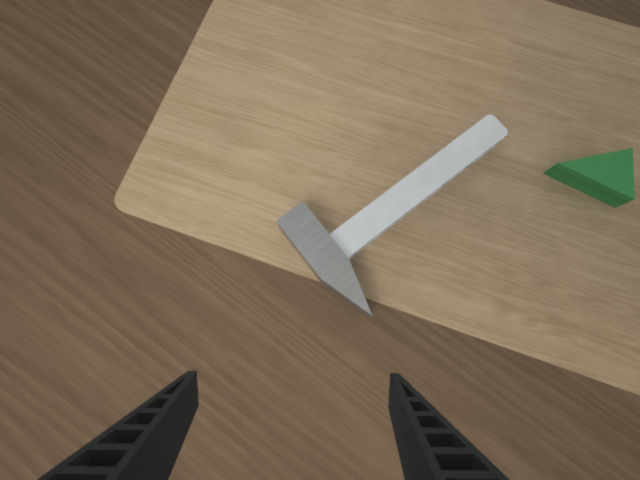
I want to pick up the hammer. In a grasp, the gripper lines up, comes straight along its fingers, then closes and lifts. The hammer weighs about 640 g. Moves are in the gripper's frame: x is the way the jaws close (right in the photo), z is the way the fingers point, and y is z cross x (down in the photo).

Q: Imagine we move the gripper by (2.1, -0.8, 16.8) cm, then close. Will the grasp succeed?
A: Yes.
